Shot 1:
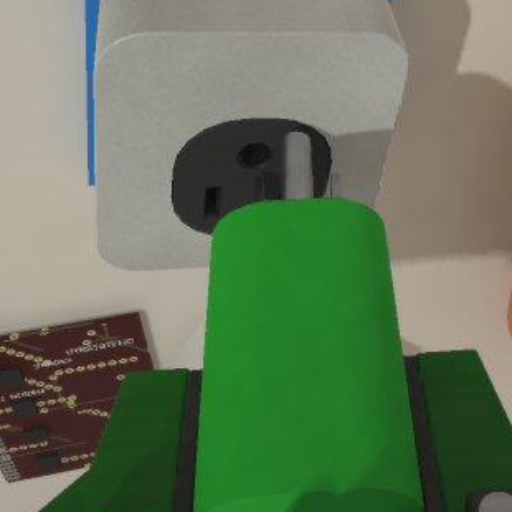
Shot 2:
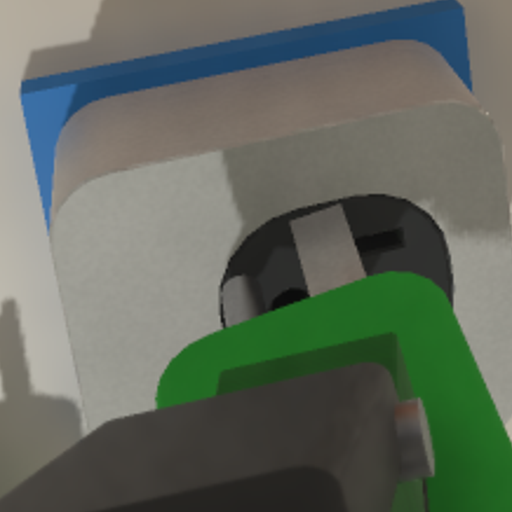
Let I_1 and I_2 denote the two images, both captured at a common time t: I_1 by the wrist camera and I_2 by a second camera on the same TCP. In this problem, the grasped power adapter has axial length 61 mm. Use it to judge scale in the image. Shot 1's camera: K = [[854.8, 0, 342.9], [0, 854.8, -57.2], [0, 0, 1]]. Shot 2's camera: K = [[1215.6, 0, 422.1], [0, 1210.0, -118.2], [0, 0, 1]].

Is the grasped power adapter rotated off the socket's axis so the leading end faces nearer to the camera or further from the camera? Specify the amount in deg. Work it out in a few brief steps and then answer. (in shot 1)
If it were straight, the grasped power adapter would be seen about 49° from end-on
It's seen about 47° from end-on
Its tail end leans 49 - 47 = 2° nearer to the camera, so its leading end points further from the camera
=> 2° further
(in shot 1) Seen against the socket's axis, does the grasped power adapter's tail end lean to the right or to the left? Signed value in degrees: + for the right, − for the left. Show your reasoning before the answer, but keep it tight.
Leading end at (296, 165)
50 mm back along its center line: (307, 487)
If it were straight, that would be at (353, 487)
The difference has a component of 45.3 px to the left
At about 8.57 px/mm, that's 45.3 / 8.57 = 5.3 mm
Its tail end leans asin(5.3 / 50) = 6° that way, so its leading end points to the right
=> -6
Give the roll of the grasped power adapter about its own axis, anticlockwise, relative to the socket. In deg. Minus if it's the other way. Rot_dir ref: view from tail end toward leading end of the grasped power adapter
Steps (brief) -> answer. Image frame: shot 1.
Across its leading end, its midline runs from (253, 167) to (339, 163)
Matched to the socket, that would run from (253, 163) to (338, 167)
So it's rolled about 8° anticlockwise
=> +8
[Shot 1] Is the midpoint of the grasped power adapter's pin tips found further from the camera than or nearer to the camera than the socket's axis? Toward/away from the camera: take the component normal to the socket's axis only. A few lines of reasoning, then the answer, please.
Shot 1: leading end at (296, 165), socket at (252, 180)
Shot 2: leading end at (288, 272), socket at (339, 299)
Let g be the gap along the axis, d the offset away from shot 1's camera, and s the offset to the right in shot 1
s ≈ 7.7 mm
In shot 1 it looks -1.3 mm out along the axis: 0.76 g + 0.65 d - 0.02 s = -1.3
In shot 2 it looks -4.6 mm across the axis (right is positive): 1.0 d - 0.03 s = -4.6
Solving: g = 2.2 mm, d = -4.4 mm
=> nearer
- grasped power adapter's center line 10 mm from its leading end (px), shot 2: (302, 326)
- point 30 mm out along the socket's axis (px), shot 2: (397, 457)
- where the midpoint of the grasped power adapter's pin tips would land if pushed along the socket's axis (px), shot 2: (285, 262)
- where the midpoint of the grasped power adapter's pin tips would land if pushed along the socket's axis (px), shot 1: (294, 154)
